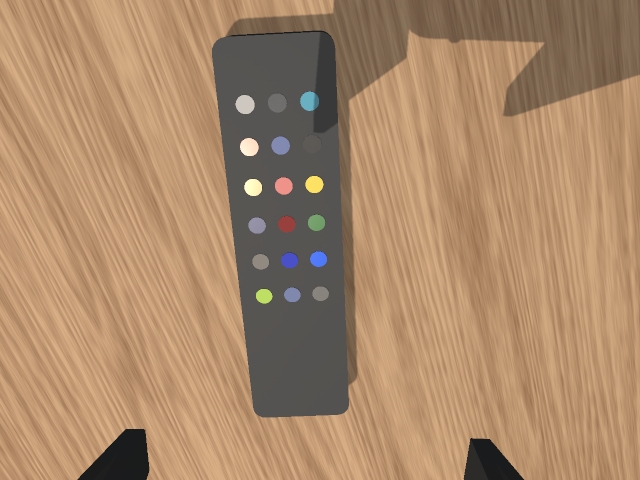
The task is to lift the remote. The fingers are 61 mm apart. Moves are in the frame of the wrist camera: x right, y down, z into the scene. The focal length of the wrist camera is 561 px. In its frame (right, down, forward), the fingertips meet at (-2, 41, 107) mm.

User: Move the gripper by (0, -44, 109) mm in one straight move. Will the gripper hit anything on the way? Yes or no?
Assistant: No

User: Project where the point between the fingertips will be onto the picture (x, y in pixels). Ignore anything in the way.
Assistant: (314, 231)

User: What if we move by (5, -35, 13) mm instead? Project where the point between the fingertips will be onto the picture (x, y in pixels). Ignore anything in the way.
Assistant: (331, 265)

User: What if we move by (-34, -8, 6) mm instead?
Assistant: (140, 402)

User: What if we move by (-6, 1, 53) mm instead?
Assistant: (289, 388)

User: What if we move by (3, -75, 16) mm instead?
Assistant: (321, 85)

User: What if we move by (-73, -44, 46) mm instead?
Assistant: (45, 230)

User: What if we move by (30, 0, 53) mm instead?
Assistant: (416, 383)

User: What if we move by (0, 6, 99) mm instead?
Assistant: (313, 368)
